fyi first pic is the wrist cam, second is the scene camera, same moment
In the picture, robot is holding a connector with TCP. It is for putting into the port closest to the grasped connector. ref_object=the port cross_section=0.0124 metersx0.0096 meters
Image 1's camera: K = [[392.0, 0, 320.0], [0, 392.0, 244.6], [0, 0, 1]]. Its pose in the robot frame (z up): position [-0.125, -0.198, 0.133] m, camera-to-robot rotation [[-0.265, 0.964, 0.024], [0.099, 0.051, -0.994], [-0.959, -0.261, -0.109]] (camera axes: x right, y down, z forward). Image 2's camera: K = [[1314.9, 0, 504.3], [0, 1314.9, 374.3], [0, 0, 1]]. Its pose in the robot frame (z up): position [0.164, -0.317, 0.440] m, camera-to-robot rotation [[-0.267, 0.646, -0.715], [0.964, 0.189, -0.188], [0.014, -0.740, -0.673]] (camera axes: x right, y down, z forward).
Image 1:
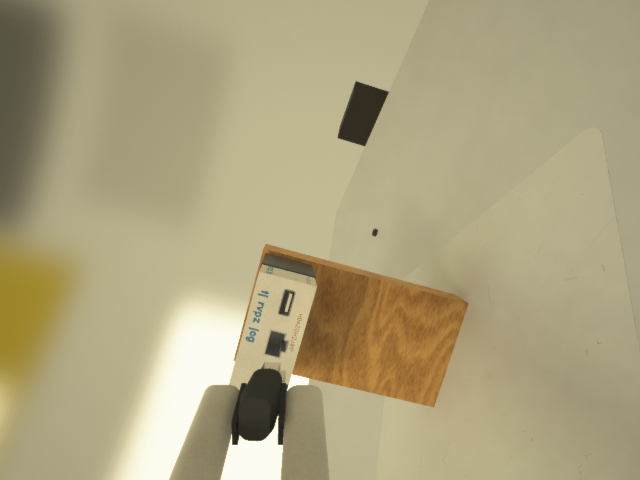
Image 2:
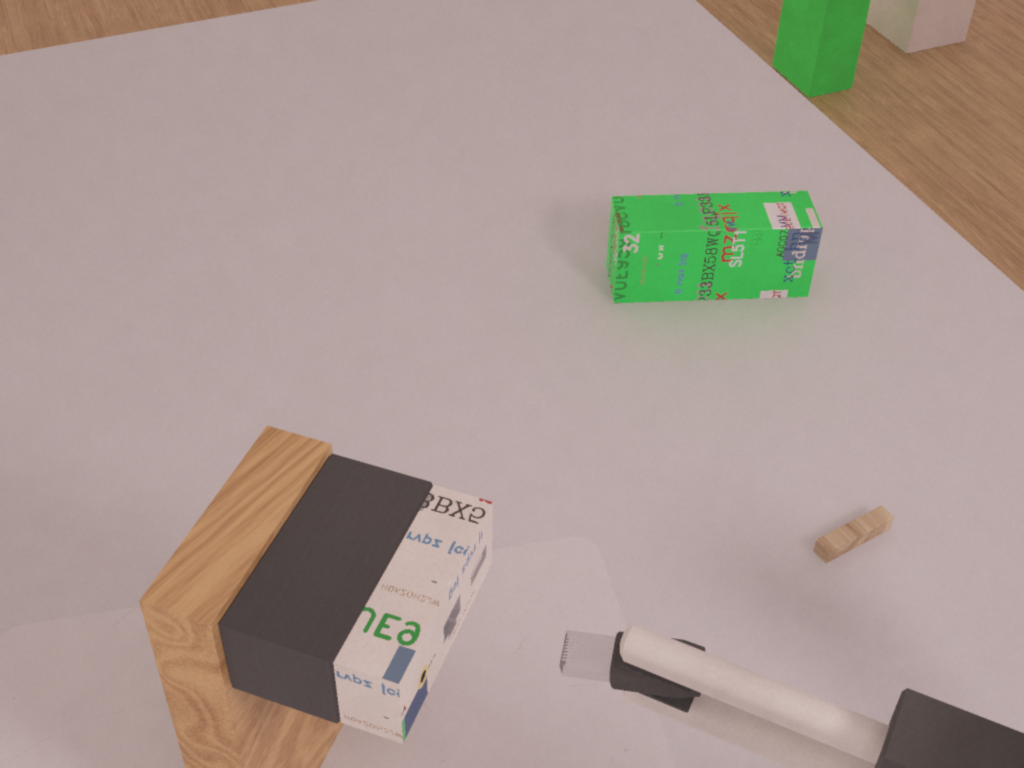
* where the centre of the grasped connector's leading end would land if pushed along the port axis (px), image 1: (275, 343)
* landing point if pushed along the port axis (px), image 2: (452, 617)
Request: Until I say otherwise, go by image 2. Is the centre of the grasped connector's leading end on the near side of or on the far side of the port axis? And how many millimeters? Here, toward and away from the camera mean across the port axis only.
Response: far side, 0.2 mm
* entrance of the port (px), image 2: (452, 618)
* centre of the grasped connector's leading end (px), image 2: (564, 652)
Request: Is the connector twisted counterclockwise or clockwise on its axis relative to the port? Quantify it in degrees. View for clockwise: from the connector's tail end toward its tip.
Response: counterclockwise, 14°
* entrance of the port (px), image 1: (275, 344)
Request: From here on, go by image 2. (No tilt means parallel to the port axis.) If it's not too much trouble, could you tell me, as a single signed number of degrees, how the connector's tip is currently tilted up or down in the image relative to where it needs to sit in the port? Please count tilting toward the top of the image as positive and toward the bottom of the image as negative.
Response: -9°
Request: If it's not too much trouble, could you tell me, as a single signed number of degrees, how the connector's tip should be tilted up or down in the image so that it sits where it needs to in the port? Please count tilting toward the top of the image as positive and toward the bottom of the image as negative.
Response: +9°
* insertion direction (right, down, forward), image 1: [-0.08, -0.14, 0.99]
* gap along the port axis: 35.3 mm
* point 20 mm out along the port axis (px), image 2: (514, 638)
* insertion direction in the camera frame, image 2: [-0.94, -0.25, 0.25]
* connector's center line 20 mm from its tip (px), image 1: (264, 394)
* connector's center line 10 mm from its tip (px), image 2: (597, 657)
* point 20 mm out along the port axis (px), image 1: (273, 361)
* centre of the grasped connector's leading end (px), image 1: (272, 376)
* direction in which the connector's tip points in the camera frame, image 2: [-0.96, -0.08, 0.25]
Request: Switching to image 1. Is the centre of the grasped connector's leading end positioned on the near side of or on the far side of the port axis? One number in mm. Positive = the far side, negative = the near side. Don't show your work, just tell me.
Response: -0.3
